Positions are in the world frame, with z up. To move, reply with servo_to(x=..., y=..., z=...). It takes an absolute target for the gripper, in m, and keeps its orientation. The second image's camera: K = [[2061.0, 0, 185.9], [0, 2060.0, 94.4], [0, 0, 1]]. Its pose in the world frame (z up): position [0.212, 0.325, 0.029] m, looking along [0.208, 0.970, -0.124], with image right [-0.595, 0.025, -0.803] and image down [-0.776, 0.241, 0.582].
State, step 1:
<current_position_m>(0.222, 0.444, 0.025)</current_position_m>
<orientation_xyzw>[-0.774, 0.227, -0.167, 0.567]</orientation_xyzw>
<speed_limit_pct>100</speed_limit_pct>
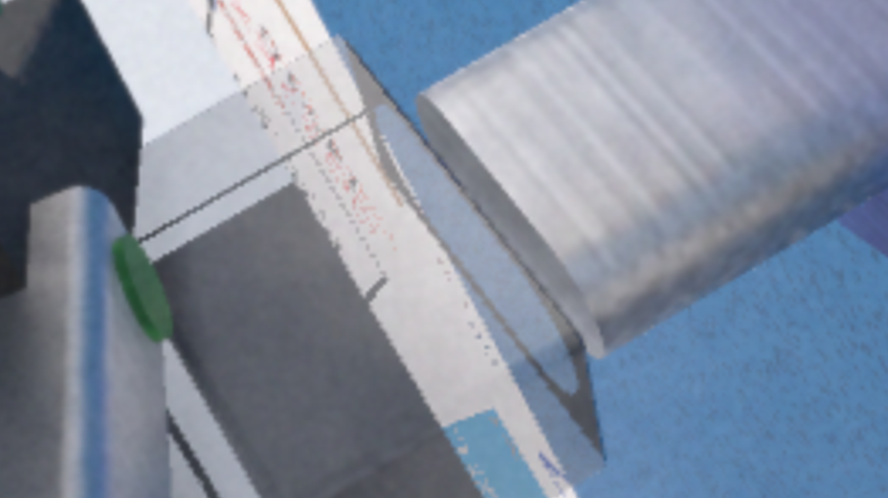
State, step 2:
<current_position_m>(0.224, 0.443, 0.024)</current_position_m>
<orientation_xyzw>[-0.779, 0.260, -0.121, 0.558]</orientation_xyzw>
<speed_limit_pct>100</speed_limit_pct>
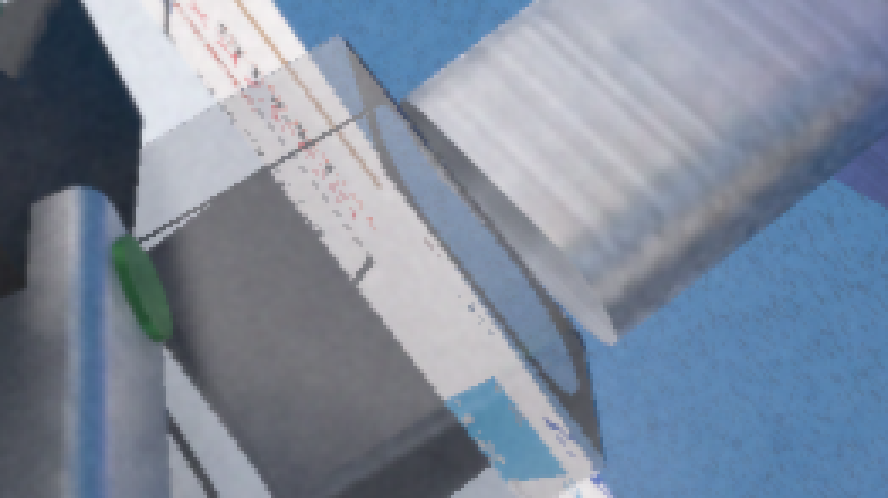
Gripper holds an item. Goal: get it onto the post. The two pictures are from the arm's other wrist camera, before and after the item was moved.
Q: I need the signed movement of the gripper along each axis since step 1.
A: (0.002, -0.001, -0.001)

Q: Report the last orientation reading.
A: [-0.779, 0.260, -0.121, 0.558]

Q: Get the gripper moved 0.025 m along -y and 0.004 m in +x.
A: servo_to(x=0.228, y=0.418, z=0.024)
